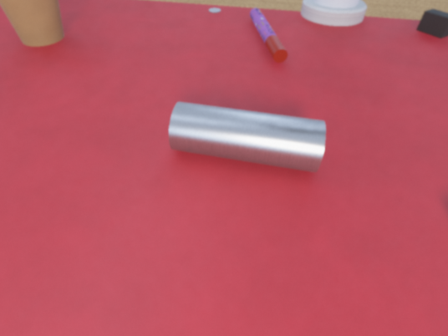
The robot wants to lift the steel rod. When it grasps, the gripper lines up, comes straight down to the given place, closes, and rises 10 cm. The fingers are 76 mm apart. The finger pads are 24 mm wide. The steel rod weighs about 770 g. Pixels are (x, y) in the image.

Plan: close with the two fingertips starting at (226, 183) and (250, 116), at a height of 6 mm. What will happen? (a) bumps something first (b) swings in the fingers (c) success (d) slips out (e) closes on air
c
